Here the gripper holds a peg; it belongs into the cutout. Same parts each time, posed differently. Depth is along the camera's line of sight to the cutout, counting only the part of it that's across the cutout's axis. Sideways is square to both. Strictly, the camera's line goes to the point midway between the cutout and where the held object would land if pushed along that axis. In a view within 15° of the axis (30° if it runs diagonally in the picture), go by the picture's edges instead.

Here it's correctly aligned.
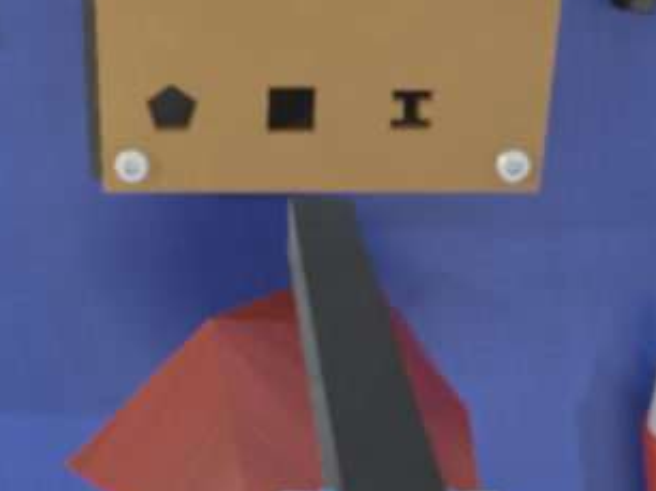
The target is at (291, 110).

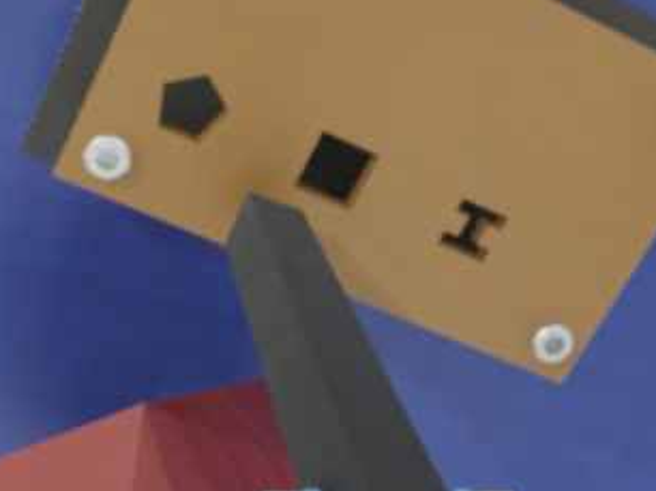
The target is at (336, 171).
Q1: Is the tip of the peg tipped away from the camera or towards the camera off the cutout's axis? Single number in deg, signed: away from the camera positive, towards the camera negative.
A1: -3
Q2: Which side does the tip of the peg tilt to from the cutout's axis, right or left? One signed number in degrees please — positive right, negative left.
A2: -2
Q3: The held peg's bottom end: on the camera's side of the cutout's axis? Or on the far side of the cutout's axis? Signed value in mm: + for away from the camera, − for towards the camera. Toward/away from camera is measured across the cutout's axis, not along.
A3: +1
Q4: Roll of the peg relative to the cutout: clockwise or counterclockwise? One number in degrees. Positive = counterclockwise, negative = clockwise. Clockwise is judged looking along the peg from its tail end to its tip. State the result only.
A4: +3
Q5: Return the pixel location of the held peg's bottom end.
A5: (263, 225)

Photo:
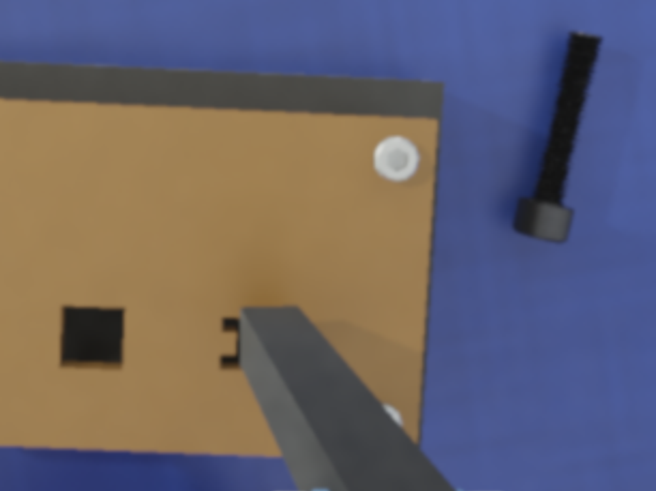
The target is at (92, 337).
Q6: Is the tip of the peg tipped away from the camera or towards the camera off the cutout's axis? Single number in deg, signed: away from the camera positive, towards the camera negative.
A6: +2
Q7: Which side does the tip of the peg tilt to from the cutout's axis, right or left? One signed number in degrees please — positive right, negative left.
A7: -5
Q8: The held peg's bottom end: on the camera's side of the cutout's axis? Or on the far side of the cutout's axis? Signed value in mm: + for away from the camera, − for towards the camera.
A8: -4
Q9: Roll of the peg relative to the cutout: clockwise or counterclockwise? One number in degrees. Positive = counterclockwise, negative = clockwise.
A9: +3
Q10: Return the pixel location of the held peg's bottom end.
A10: (268, 334)

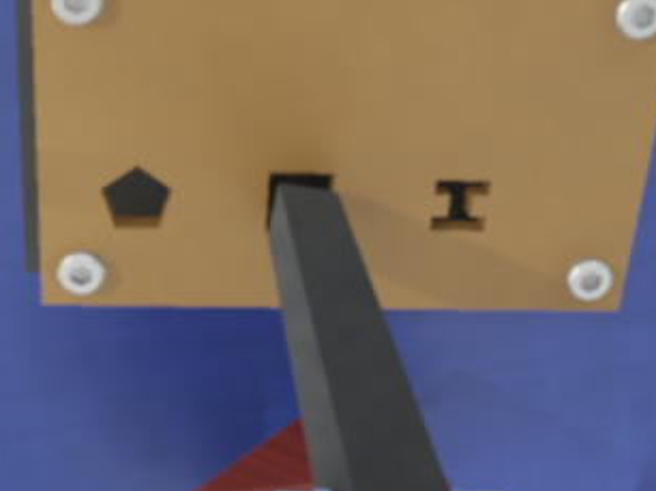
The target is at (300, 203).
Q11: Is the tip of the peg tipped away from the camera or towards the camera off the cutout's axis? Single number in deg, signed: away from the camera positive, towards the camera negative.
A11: 0
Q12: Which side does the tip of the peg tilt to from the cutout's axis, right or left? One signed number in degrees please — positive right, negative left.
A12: 0
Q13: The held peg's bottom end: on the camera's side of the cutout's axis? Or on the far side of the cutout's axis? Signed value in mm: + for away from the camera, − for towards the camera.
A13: 0
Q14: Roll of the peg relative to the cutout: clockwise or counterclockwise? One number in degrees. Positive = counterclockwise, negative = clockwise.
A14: -8
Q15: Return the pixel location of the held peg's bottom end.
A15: (301, 213)

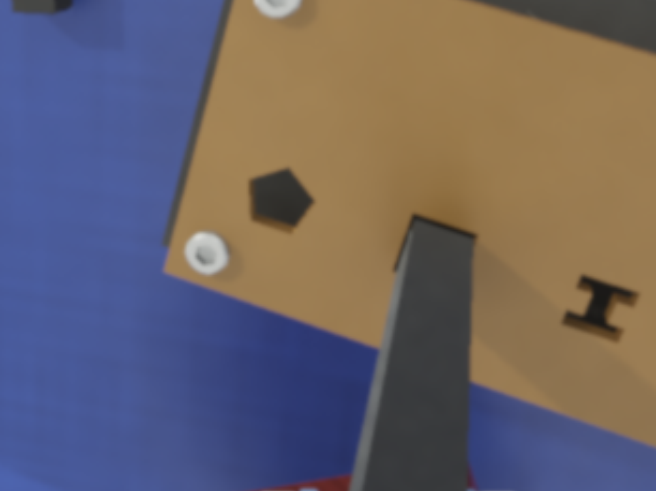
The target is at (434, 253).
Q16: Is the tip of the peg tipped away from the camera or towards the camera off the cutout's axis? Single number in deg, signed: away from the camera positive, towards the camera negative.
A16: 0
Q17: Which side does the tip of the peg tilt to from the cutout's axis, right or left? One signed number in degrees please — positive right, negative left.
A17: 0
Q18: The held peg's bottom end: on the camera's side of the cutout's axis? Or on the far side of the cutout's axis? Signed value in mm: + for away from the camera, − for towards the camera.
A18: 0
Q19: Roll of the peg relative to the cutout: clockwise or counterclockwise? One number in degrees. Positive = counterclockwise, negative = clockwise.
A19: 0
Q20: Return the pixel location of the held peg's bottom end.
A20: (434, 254)
